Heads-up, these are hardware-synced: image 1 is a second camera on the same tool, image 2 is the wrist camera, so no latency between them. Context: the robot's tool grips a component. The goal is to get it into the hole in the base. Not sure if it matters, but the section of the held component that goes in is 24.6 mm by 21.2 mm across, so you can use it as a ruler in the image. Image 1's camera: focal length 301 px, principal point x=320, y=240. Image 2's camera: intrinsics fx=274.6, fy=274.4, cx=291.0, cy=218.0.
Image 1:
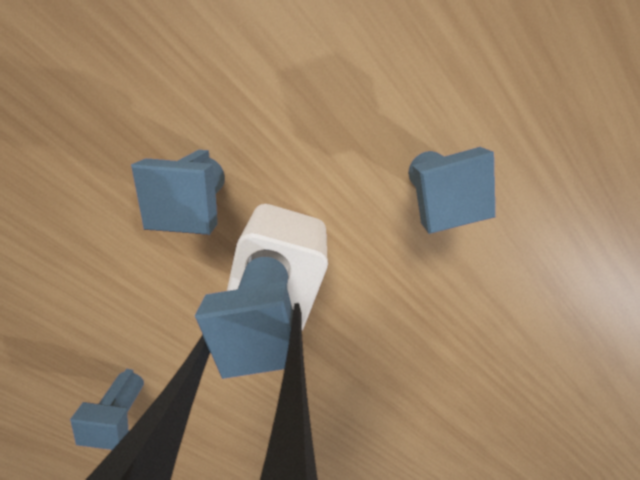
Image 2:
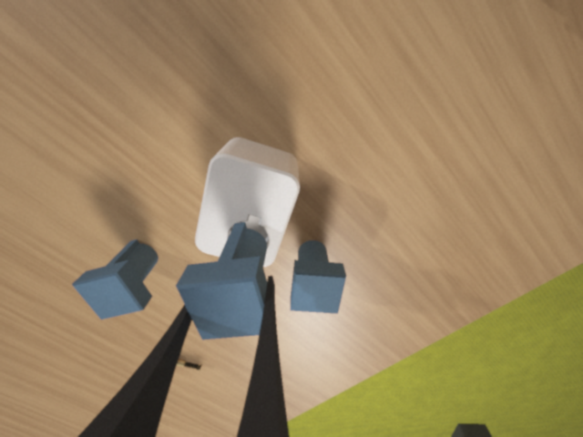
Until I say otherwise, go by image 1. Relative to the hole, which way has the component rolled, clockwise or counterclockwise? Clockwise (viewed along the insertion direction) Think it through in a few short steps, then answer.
Across its tip, its midline runs from x=244, y=279 to x=287, y=272
Matched to the hole, that would run from x=244, y=271 to x=287, y=281
So it's rolled about 27° counterclockwise
=> Counterclockwise

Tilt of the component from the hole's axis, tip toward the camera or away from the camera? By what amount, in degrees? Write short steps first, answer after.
Tip at x=266, y=276
30 mm back along its center line: x=256, y=317
If it were straight, that would be at x=253, y=319
The difference has a component of 2.8 px toward the camera
At about 1.98 px/mm, that's 2.8 / 1.98 = 1.4 mm
Its tail end leans asin(1.4 / 30) = 3° that way, so its tip points away from the camera
=> 3 deg away

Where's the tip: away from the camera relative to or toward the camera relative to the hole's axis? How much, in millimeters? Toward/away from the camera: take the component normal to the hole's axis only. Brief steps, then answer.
Image 1: tip at x=266, y=276, hole at x=268, y=269
Image 2: tip at x=246, y=245, hole at x=248, y=239
Let g be the gap along the axis, d the offset away from image 1's camera, and s the offset to the right in image 1
s ≈ 0.0 mm
In image 1 it looks 3.4 mm out along the axis: 0.56 g + 0.83 d = 3.4
In image 2 it looks 3.2 mm out along the axis: 0.54 g - 0.84 d - 0.01 s = 3.2
Solving: g = 6.0 mm, d = 0.0 mm
=> 0.0 mm
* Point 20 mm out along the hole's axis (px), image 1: x=261, y=294
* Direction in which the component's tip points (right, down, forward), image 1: [-0.04, -0.42, 0.91]
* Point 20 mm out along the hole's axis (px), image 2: x=242, y=261
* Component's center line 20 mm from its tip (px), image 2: x=239, y=270
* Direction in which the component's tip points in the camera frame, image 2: [0.04, -0.49, 0.87]
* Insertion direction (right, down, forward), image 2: [0.00, -0.45, 0.89]
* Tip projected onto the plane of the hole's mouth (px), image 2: x=248, y=239
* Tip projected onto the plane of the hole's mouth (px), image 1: x=267, y=269

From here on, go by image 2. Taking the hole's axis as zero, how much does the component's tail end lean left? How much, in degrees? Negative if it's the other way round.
+1
